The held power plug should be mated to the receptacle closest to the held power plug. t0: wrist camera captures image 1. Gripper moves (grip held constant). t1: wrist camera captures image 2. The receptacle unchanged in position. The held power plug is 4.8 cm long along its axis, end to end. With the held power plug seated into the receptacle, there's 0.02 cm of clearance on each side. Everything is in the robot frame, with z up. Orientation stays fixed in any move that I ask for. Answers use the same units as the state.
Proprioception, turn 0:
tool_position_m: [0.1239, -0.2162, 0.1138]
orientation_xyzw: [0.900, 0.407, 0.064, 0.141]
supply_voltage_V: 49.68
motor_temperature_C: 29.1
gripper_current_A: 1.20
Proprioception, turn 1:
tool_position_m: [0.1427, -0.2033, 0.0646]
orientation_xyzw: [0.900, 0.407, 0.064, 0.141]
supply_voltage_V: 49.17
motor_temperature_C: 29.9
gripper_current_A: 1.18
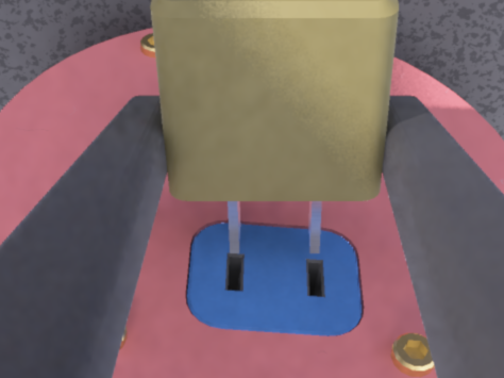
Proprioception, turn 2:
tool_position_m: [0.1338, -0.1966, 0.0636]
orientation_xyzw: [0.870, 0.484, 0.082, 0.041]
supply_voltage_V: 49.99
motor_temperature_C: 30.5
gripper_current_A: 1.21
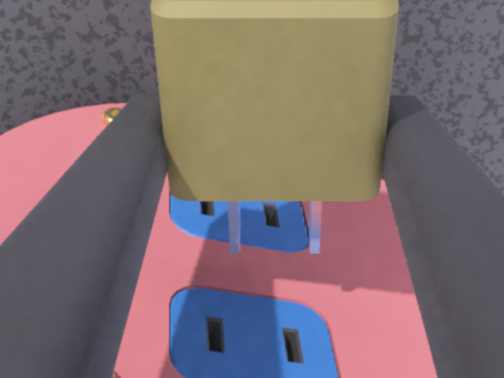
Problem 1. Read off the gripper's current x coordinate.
0.1338
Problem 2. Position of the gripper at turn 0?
[0.1239, -0.2162, 0.1138]
